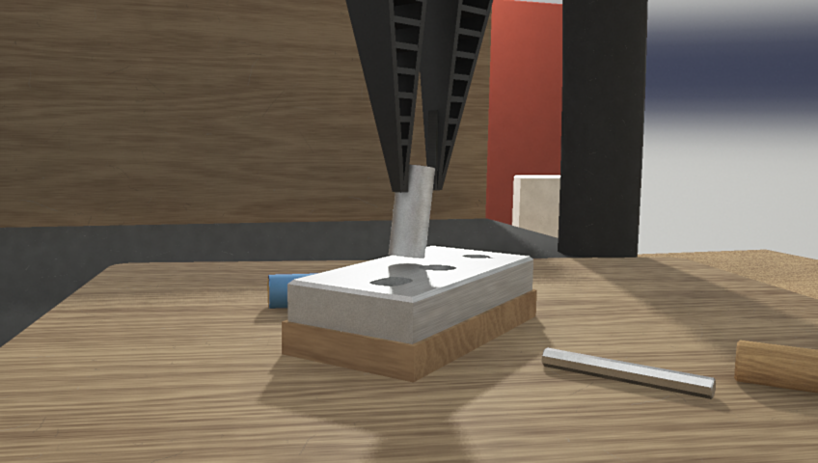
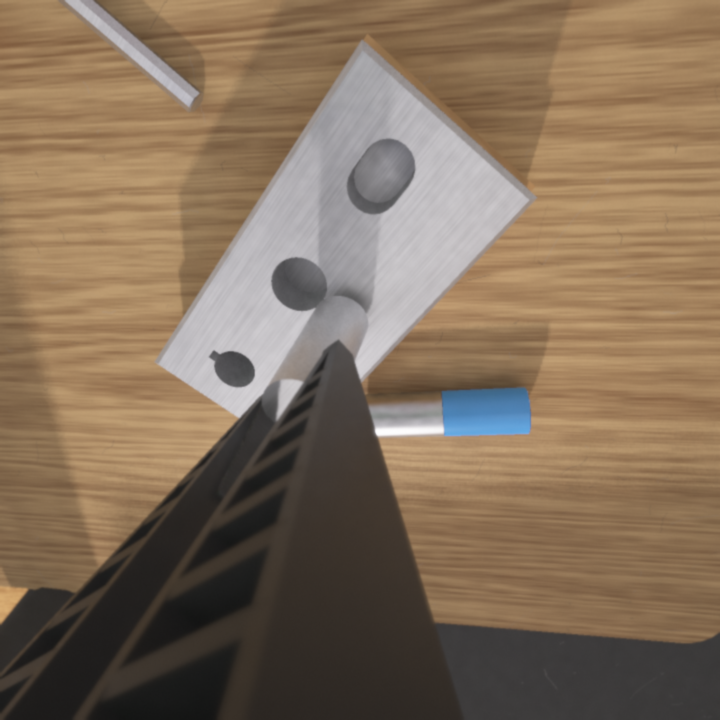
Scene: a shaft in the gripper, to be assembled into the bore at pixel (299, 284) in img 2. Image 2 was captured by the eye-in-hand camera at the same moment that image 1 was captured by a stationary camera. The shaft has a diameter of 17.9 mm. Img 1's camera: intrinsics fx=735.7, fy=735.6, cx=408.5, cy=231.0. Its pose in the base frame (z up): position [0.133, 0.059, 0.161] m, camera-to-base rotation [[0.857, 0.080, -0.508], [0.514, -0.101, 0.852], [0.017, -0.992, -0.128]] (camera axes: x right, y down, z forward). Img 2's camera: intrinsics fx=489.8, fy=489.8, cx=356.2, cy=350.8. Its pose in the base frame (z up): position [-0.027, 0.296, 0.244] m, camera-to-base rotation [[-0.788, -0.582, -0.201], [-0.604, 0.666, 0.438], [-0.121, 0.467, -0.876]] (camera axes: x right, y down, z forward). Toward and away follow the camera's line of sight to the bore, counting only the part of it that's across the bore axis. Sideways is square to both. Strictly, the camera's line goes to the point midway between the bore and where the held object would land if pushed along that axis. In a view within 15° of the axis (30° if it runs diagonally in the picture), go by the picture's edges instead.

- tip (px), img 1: [406, 256]
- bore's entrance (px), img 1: [437, 267]
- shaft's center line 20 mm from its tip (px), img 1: [411, 215]
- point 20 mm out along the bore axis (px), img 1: [438, 225]
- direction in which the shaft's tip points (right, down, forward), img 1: [-0.11, 0.99, 0.02]
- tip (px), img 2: [340, 321]
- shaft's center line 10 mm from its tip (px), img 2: [332, 337]
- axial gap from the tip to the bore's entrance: 3.6 mm
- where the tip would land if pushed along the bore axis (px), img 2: [342, 316]
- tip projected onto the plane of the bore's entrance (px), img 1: [406, 264]
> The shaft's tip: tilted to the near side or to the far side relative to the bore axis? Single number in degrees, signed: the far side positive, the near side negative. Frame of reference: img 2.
-8
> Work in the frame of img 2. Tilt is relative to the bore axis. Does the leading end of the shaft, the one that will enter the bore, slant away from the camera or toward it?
toward
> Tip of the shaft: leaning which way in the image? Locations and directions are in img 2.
Right
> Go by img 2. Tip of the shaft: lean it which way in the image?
Left
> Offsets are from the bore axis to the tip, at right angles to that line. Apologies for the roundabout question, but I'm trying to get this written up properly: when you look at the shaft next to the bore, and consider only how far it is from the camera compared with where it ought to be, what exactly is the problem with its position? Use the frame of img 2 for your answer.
It's too far from the camera
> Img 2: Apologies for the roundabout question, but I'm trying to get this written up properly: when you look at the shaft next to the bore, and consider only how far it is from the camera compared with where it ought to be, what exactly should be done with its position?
Move it closer to the camera
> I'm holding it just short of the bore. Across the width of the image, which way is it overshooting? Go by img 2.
To the right.
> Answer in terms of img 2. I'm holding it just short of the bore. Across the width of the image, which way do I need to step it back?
To the left.
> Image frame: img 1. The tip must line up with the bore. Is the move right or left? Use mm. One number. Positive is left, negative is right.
-15.1
